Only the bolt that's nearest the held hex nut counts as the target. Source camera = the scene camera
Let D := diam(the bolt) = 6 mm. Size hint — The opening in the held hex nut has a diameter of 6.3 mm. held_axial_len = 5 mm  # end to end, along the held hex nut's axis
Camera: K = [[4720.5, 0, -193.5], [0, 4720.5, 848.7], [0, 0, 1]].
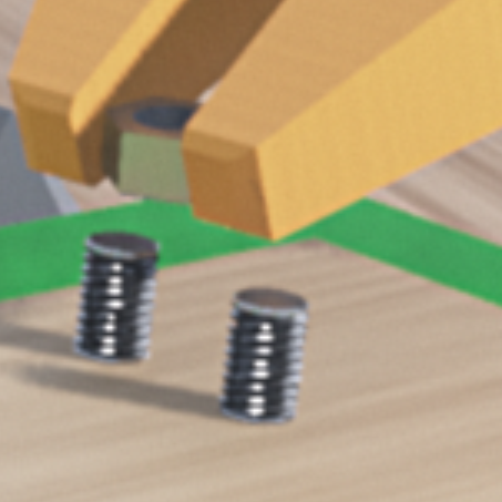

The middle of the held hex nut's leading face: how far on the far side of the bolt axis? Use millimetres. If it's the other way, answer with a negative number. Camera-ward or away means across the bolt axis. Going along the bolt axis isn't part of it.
4.0

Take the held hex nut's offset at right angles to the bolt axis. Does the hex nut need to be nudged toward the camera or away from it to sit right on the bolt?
Toward it

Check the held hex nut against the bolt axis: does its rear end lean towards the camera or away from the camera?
Towards

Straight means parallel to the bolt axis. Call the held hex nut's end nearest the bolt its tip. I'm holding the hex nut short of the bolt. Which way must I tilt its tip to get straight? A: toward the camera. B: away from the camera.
A

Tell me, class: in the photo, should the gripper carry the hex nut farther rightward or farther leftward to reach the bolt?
It should carry it farther leftward.

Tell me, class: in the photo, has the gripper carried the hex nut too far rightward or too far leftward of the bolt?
It has carried it too far rightward.
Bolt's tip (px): (123,241)
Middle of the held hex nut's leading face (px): (169,182)
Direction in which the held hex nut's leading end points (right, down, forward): [-0.04, 0.89, 0.46]
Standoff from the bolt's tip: 3.9 mm
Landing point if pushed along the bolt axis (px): (163,231)
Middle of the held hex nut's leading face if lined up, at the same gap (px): (128,192)
